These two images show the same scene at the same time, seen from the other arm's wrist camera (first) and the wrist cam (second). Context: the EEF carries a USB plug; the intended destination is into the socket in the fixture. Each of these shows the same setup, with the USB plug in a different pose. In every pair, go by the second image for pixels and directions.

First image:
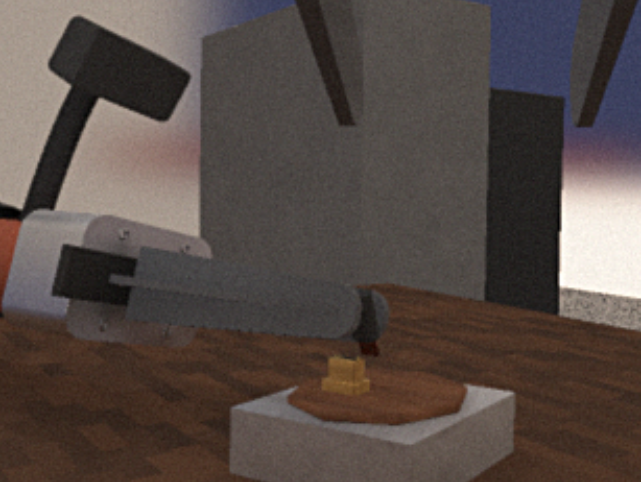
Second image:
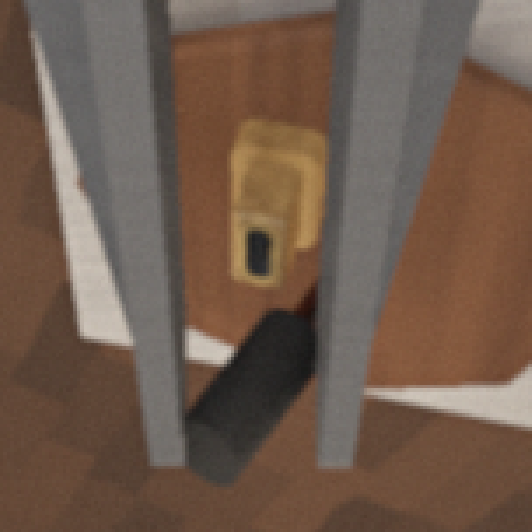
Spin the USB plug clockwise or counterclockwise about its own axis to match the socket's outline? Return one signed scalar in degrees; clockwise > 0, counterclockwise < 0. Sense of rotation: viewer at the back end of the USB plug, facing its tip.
-4
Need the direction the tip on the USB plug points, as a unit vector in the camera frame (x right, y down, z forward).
[0.54, -0.76, 0.37]
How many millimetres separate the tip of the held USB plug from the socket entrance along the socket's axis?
0.5 mm

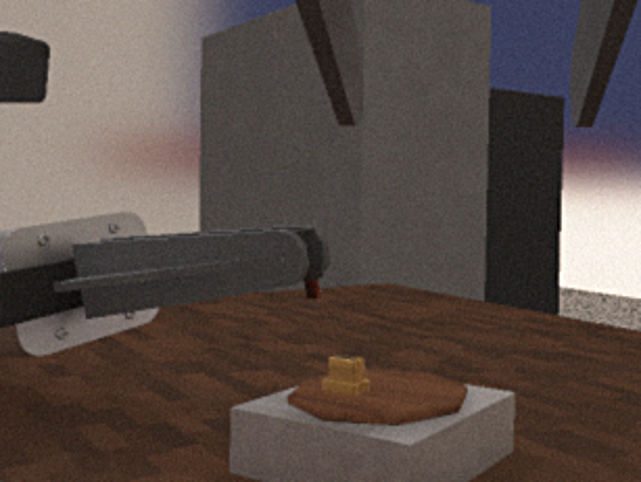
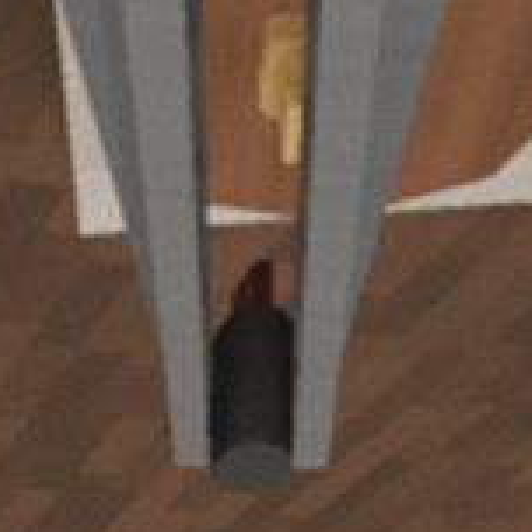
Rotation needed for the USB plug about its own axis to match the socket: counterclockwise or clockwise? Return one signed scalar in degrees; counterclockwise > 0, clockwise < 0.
23
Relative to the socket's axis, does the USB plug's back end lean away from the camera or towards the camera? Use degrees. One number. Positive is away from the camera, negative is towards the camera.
-9
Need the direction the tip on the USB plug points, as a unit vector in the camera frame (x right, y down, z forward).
[0.01, -0.92, 0.40]
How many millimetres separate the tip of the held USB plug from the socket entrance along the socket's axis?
22.4 mm
